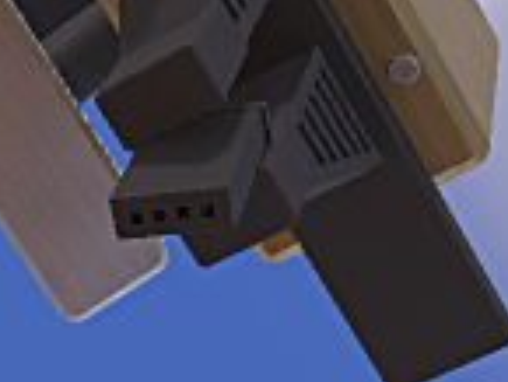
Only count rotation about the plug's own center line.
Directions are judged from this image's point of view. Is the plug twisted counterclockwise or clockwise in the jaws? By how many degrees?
21° clockwise

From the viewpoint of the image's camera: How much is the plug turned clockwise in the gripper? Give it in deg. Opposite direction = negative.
21
